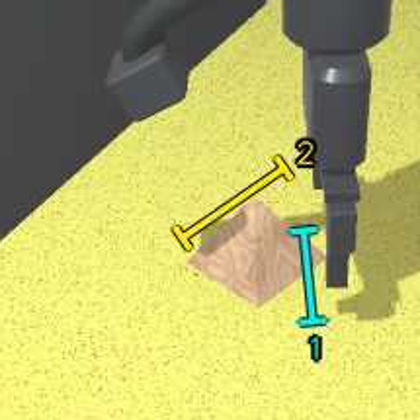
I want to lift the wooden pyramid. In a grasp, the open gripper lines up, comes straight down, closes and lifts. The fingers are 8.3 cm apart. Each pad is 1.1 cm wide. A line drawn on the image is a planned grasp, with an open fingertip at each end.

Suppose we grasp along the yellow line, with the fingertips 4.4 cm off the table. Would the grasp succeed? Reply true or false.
false
